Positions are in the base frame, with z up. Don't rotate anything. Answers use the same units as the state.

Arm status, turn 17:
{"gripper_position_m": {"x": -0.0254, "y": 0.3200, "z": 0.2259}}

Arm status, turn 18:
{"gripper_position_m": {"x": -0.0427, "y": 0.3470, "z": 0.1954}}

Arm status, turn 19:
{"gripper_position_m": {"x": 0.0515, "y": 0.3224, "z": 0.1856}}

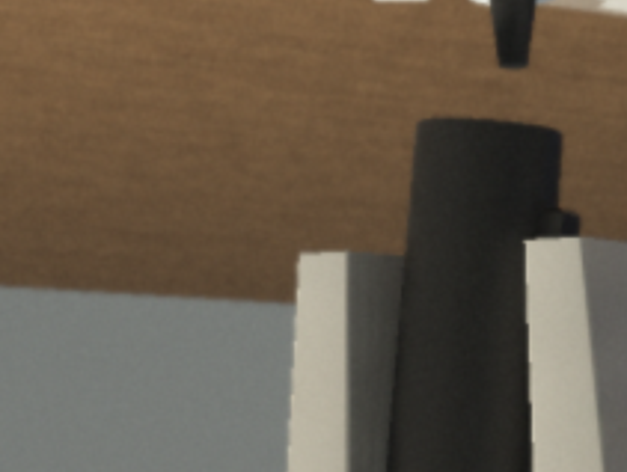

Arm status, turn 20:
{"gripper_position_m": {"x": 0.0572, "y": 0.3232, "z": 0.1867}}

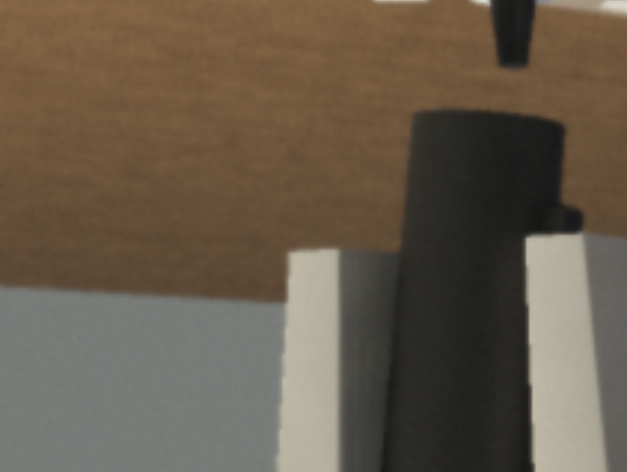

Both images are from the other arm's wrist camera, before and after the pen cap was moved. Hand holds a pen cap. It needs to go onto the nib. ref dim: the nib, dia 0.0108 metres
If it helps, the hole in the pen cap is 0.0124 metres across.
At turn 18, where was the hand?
{"x": -0.0427, "y": 0.3470, "z": 0.1954}
